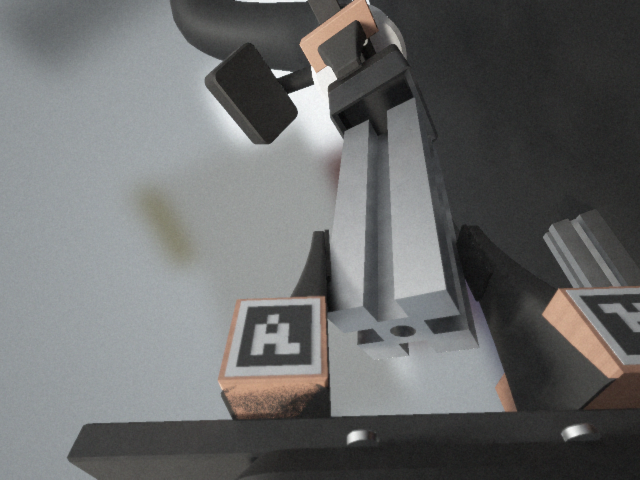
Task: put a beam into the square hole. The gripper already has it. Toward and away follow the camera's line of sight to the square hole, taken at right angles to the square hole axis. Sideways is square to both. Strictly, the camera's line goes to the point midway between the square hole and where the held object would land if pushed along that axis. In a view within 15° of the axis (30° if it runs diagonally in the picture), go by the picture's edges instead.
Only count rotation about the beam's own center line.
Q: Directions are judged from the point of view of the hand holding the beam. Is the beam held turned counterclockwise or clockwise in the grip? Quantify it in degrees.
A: counterclockwise, 30°
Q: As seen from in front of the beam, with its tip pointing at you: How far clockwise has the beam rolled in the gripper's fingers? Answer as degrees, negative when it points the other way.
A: 30
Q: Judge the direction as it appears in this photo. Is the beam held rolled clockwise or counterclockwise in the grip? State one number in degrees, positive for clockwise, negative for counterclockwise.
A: -30
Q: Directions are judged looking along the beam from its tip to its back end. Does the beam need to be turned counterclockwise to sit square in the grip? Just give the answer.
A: yes
